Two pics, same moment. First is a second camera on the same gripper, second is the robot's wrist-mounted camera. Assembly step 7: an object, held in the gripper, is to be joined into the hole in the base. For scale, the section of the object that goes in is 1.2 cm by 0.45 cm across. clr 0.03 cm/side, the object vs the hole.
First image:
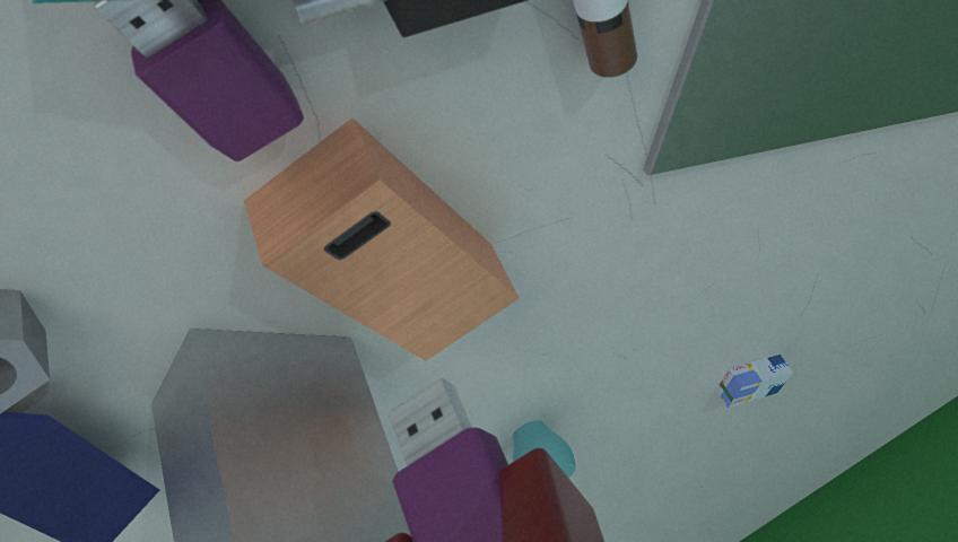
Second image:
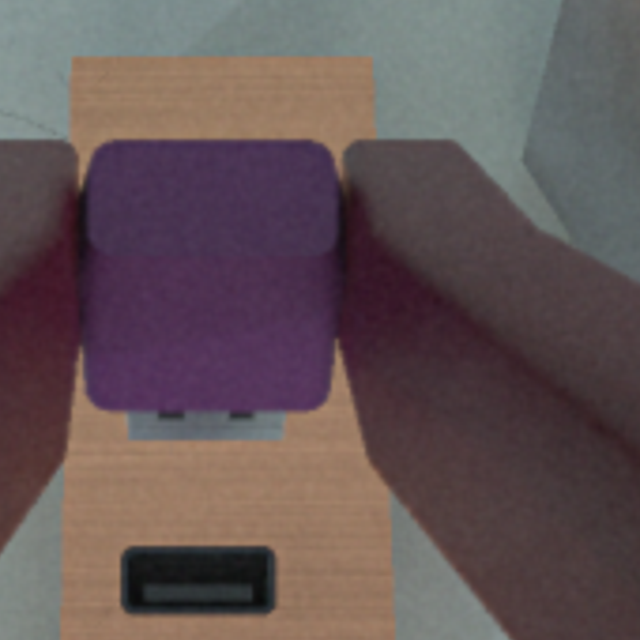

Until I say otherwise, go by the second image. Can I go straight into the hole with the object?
Yes. It's lined up and straight, so guide it straight in.
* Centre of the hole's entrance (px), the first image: (357, 236)
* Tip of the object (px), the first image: (420, 398)
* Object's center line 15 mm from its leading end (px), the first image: (449, 472)
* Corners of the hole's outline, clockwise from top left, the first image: (325, 248), (374, 212), (388, 224), (341, 258)
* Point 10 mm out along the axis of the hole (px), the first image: (371, 272)
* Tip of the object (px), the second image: (205, 414)
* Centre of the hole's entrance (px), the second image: (198, 580)
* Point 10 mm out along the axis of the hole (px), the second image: (199, 544)
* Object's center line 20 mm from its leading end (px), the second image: (208, 311)
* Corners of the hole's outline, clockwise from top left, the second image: (128, 553), (268, 553), (269, 608), (128, 608)
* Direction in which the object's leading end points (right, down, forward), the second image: [0.00, 0.45, 0.89]
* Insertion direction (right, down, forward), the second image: [0.00, 0.45, 0.89]
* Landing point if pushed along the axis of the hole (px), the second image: (199, 577)
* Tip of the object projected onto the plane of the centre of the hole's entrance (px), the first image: (357, 236)
